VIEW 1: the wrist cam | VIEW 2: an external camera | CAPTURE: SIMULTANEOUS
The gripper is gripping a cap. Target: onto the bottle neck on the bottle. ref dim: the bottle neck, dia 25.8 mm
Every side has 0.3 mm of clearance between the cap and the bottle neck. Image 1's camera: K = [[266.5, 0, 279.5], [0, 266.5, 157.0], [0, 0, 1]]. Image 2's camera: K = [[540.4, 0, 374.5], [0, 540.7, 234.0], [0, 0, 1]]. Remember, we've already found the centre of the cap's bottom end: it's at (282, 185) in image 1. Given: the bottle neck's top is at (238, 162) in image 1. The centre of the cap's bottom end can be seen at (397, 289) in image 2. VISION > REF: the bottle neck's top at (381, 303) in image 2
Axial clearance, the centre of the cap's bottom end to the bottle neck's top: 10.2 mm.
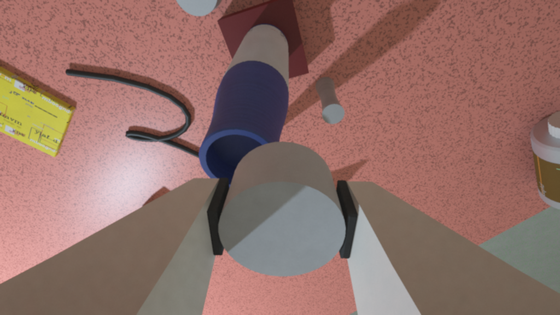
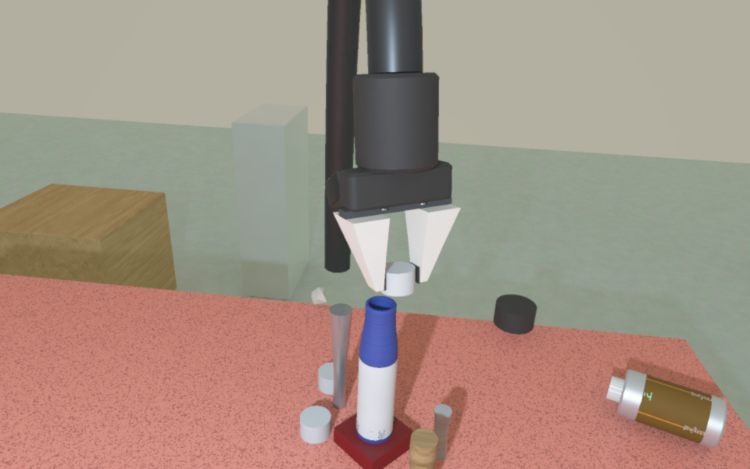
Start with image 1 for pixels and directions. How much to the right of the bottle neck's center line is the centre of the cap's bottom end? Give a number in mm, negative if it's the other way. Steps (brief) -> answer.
Leading end at (282, 185), bottle neck at (238, 162)
Gap along the axis ≈ 10.2 mm
Pushed straight on, it lands at (283, 164)
Its miss has a component of 44.4 px to the right
Scale that way ≈ 3.09 px/mm
Offset = 44.4 / 3.09 = 14.4 mm
Answer: 14.4
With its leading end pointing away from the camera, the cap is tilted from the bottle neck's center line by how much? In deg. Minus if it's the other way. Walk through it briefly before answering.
Leading end at (282, 185)
10 mm back along its center line: (282, 207)
If it were straight, that would be at (282, 211)
The difference has a component of 3.7 px nearer to the camera
At about 2.63 px/mm, that's 3.7 / 2.63 = 1.4 mm
Its tail end leans asin(1.4 / 10) = 8° that way, so its leading end points further from the camera
Answer: 8
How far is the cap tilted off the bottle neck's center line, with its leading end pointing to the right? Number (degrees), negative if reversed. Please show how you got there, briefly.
Leading end at (282, 185)
10 mm back along its center line: (282, 207)
If it were straight, that would be at (282, 211)
The difference has a component of 0.7 px to the left
At about 3.79 px/mm, that's 0.7 / 3.79 = 0.2 mm
Its tail end leans asin(0.2 / 10) = 1° that way, so its leading end points to the right
Answer: 1
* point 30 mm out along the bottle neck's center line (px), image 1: (219, 241)
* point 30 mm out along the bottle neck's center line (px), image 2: (382, 271)
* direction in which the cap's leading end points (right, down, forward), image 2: [0.02, 0.96, 0.29]
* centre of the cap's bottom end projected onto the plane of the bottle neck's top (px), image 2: (396, 300)
